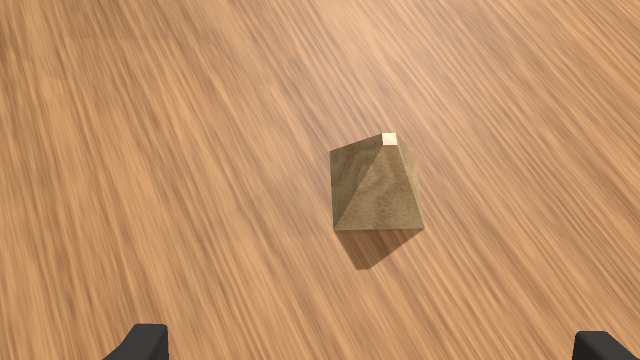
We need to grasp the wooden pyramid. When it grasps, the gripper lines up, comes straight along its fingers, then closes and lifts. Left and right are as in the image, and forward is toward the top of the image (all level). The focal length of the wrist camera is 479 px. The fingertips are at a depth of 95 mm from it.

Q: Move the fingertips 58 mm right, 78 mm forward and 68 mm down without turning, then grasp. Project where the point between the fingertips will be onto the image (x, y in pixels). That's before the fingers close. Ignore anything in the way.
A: (484, 176)

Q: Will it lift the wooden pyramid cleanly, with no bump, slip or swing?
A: No.

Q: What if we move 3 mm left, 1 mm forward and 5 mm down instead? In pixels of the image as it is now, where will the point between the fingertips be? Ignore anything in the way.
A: (355, 356)

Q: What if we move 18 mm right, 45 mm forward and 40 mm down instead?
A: (403, 224)

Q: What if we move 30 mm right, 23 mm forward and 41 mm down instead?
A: (452, 293)

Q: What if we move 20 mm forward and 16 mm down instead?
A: (359, 280)

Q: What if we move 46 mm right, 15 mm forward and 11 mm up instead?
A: (609, 265)
